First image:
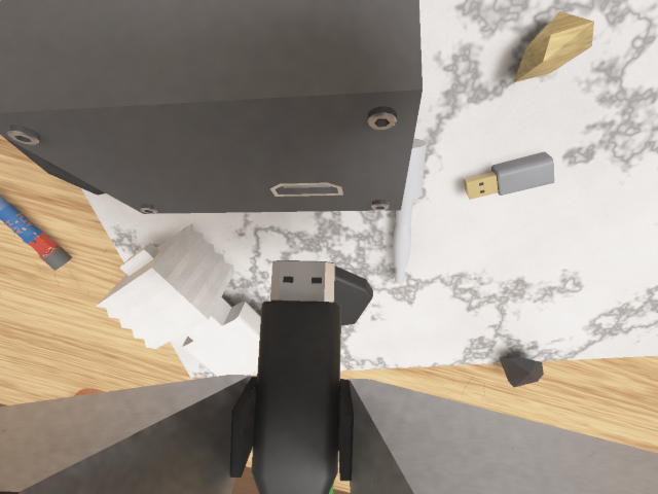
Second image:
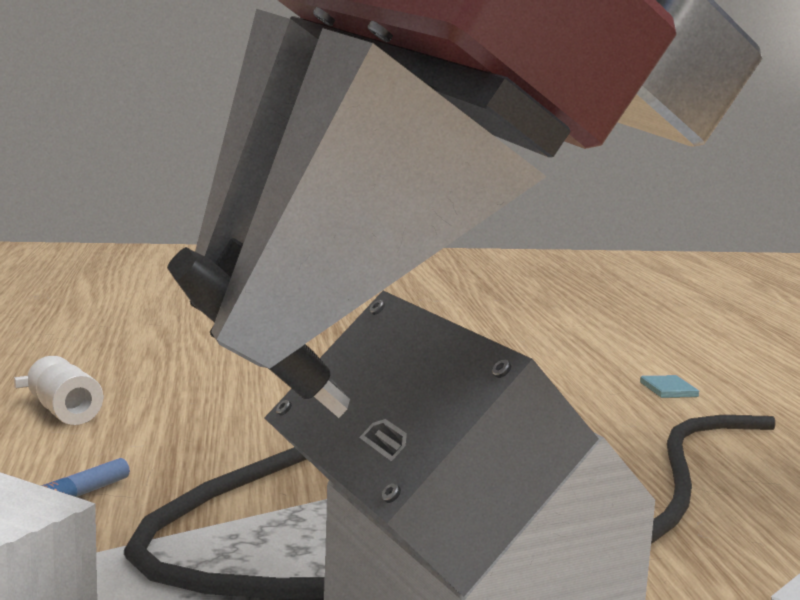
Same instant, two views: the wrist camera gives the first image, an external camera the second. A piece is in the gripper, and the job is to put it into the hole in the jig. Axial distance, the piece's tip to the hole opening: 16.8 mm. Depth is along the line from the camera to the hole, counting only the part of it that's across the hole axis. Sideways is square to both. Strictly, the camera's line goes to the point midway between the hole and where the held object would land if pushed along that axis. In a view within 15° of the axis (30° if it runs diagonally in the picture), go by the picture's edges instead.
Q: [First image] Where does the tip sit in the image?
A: [303, 262]
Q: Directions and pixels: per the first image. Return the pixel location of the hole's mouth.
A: [306, 189]
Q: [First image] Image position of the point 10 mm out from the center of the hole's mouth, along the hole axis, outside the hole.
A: [304, 230]
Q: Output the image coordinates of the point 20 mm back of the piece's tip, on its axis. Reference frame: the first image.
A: [299, 354]
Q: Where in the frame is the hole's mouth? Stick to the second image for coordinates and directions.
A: [385, 437]
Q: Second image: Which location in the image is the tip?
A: [336, 398]
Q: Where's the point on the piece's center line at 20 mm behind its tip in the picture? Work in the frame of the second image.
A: [276, 346]
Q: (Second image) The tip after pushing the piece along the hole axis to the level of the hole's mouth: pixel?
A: [380, 443]
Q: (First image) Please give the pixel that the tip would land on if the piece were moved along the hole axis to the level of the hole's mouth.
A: [307, 192]
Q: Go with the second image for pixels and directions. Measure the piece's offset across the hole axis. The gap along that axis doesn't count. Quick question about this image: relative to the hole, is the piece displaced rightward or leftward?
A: It's displaced leftward.
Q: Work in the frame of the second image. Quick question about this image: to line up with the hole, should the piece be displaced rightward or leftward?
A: It should be displaced rightward.
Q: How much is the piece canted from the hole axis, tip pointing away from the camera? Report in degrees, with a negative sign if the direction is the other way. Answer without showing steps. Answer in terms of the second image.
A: 0
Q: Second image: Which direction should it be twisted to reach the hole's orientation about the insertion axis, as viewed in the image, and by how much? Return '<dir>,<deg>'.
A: counterclockwise,8
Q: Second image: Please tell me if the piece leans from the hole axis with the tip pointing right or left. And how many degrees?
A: 4° right
